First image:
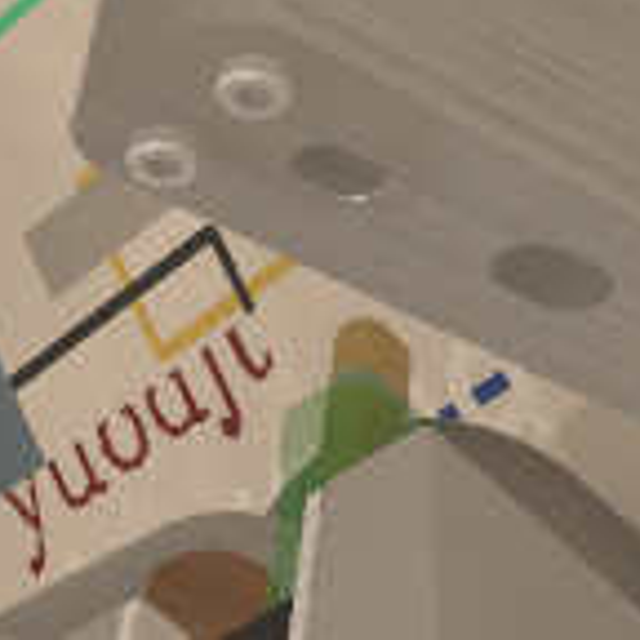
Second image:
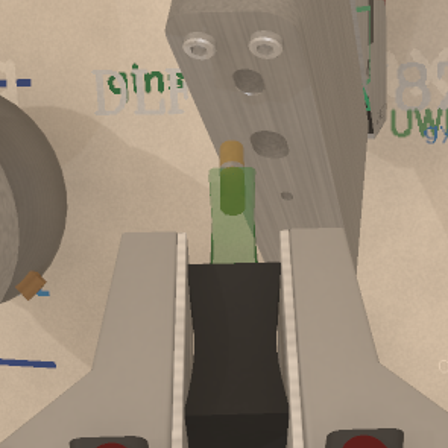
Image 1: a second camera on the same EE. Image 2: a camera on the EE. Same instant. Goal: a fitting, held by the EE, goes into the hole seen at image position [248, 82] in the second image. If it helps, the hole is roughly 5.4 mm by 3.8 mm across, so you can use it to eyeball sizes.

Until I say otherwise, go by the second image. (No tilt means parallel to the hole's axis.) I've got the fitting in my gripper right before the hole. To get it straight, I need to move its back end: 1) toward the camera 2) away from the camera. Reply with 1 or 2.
2
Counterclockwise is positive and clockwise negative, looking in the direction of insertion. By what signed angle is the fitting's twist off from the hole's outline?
-11°
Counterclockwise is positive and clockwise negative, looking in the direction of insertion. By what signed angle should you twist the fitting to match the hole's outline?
+11°
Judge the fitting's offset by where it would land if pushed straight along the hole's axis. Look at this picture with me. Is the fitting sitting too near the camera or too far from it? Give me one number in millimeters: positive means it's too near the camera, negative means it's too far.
-5.5 mm
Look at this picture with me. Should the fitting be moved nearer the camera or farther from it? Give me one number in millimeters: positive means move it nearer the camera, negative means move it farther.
+5.5 mm
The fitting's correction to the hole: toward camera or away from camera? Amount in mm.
Toward camera, 5.5 mm.
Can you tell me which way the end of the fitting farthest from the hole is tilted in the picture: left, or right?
Right
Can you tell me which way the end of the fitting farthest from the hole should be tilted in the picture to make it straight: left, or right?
Left
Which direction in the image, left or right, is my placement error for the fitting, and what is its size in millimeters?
Left, 0.7 mm
